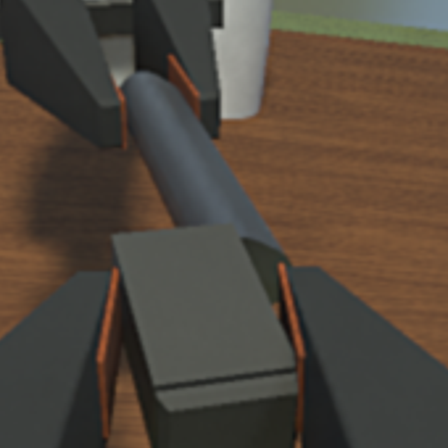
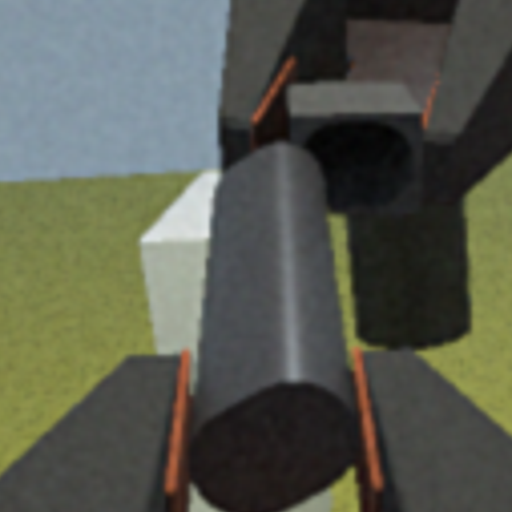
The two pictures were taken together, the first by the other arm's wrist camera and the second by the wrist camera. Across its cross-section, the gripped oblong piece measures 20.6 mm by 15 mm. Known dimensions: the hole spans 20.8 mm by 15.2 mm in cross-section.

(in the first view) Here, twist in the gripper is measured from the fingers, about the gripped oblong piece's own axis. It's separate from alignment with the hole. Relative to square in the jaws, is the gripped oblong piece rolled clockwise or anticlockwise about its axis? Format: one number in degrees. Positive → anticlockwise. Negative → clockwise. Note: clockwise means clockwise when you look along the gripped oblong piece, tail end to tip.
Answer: 31

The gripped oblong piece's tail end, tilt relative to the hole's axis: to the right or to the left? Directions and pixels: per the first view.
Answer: left

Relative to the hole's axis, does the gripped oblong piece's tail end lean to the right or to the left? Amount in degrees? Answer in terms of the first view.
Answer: 2 deg left

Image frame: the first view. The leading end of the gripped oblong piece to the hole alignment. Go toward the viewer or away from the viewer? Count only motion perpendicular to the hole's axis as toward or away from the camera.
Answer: toward

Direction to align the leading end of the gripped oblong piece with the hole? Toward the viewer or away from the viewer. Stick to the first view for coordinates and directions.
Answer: toward

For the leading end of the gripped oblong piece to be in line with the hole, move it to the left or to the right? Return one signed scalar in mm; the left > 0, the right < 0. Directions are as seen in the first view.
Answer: 13.2

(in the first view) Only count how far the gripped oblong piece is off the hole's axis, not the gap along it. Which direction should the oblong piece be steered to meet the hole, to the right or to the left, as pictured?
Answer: It should be steered to the left.

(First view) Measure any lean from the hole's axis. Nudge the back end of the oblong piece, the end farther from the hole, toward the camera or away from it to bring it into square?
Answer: Toward the camera

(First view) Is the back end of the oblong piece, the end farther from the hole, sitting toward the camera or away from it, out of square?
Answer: Away from it

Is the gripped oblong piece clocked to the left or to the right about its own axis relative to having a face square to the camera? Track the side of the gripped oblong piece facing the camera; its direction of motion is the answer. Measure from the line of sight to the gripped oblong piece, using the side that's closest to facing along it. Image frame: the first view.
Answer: left

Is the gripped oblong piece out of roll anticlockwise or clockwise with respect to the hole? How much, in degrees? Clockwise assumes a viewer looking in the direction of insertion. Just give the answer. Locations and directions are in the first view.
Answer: 31 deg anticlockwise
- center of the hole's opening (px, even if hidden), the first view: [172, 267]
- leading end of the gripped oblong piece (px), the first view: [247, 275]
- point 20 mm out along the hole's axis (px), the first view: [153, 213]
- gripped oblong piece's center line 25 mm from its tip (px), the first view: [217, 220]
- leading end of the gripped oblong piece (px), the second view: [268, 193]
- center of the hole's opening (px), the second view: [356, 165]
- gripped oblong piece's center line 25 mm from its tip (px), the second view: [269, 237]
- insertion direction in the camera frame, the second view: [-0.02, -0.37, 0.93]
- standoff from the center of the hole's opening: 1.1 mm
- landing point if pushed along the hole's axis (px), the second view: [268, 192]
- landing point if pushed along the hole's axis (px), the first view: [248, 278]
